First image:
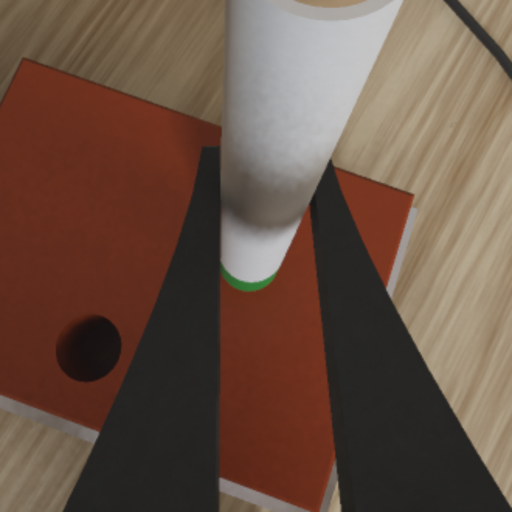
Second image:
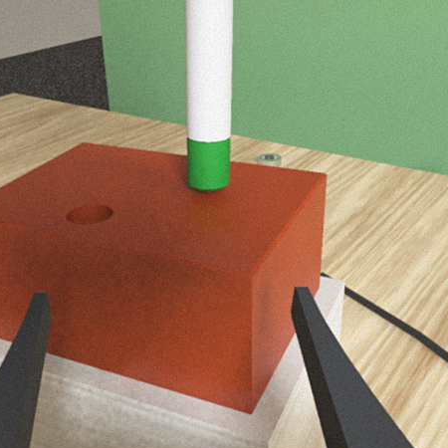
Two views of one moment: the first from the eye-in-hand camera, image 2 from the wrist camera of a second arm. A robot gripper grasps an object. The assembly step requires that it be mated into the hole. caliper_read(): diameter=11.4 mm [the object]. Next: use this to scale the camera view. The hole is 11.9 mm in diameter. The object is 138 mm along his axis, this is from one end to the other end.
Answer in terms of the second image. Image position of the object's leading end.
[208, 184]
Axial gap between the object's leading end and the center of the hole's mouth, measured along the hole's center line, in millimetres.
1.6 mm
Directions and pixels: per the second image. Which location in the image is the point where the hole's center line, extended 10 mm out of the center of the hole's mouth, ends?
[84, 177]
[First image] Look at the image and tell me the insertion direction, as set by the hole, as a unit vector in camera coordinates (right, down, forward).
[-0.06, 0.33, 0.94]
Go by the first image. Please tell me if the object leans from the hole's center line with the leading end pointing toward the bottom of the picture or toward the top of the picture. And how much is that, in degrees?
2° down
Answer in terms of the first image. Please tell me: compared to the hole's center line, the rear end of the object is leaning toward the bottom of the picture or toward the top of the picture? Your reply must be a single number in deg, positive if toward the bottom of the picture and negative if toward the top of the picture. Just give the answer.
-2
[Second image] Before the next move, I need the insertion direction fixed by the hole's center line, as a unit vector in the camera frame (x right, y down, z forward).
[0.04, 0.88, 0.47]
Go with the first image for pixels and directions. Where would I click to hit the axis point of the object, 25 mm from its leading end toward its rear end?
[254, 237]
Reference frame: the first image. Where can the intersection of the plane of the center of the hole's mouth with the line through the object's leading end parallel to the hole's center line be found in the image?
[248, 262]
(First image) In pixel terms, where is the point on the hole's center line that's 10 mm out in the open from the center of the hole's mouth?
[78, 345]
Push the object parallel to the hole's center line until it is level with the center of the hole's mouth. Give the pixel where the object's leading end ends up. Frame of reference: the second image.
[208, 190]
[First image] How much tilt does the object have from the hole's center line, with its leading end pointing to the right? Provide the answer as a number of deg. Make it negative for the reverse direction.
-2
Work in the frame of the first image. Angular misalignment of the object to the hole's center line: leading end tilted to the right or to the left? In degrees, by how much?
2° left
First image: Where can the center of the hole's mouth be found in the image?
[88, 347]
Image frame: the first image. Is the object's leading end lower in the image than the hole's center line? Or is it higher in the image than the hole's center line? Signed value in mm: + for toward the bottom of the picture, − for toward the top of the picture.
-15.5
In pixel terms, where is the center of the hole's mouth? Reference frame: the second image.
[89, 214]
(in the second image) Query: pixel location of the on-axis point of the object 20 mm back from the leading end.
[208, 111]
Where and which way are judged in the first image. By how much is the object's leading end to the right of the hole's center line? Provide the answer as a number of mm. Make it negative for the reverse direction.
+28.9
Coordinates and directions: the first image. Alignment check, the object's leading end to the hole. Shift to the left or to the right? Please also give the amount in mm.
28.9 mm left
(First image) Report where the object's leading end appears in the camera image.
[248, 261]
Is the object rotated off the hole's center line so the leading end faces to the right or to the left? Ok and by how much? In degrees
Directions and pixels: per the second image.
2° left
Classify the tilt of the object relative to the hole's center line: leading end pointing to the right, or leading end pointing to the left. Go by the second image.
Left
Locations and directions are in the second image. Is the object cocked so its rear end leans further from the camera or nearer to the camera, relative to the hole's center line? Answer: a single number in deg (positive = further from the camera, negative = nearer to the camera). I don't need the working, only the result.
+1
